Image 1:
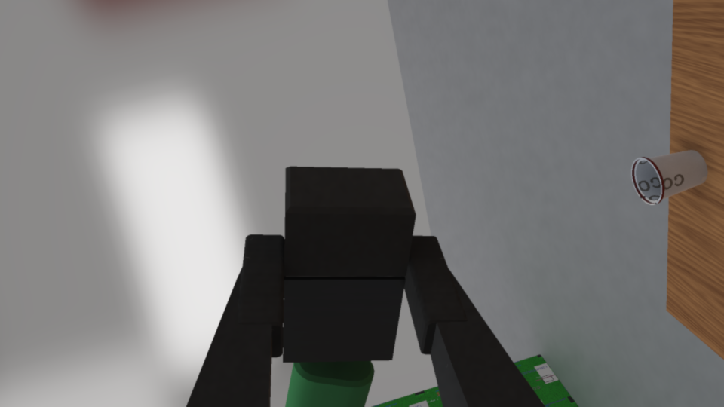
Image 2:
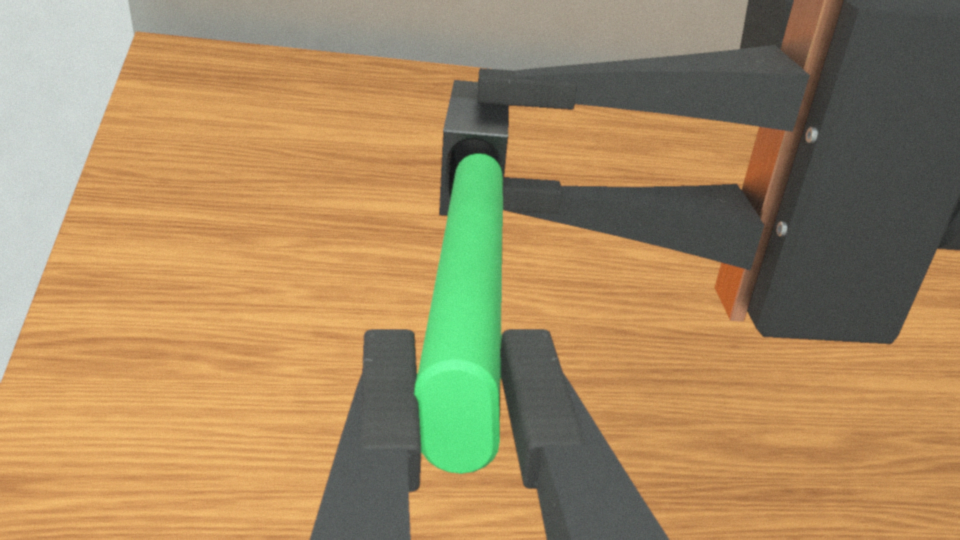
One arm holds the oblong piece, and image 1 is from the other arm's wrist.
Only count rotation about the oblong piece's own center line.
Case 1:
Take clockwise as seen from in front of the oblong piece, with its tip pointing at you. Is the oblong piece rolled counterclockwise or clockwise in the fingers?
clockwise
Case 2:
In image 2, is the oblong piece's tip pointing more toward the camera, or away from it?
away
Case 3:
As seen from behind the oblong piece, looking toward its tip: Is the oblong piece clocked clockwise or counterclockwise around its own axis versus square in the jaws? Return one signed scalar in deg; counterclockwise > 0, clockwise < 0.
6
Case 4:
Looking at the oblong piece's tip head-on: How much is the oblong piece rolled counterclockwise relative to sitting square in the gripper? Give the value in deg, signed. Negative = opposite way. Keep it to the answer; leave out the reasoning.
-6
